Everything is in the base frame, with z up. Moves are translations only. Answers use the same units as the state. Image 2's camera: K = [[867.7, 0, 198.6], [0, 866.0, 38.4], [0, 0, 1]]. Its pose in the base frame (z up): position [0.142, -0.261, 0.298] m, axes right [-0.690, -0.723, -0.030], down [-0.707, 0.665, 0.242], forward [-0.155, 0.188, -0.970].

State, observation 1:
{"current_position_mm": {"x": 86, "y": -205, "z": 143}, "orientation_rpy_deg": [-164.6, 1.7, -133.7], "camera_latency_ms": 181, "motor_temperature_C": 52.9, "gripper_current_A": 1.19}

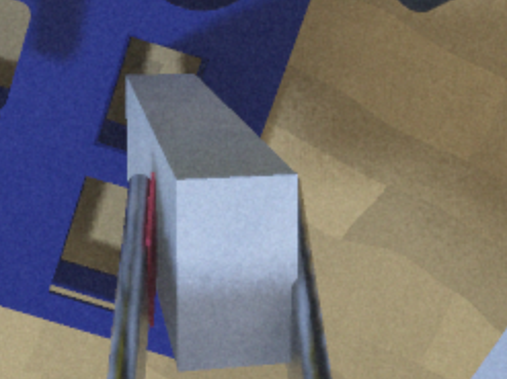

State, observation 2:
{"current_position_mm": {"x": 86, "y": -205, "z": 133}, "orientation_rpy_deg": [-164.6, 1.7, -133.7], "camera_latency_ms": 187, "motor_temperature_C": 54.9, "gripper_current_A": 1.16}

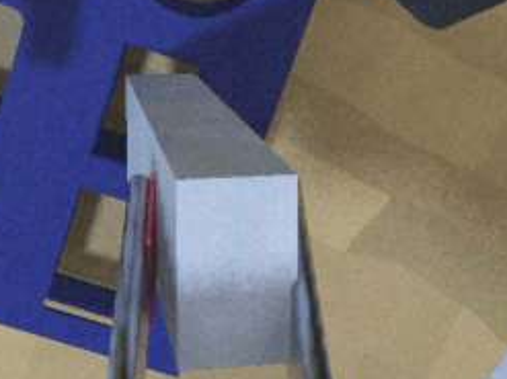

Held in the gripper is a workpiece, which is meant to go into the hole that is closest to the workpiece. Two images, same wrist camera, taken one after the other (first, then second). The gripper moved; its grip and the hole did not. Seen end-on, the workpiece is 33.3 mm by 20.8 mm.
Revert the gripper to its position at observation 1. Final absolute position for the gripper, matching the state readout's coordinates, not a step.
{"x": 86, "y": -205, "z": 143}
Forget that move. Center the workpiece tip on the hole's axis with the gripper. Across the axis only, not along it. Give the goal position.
{"x": 91, "y": -204, "z": 133}
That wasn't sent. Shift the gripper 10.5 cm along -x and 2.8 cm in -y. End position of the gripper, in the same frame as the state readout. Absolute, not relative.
{"x": -19, "y": -233, "z": 133}
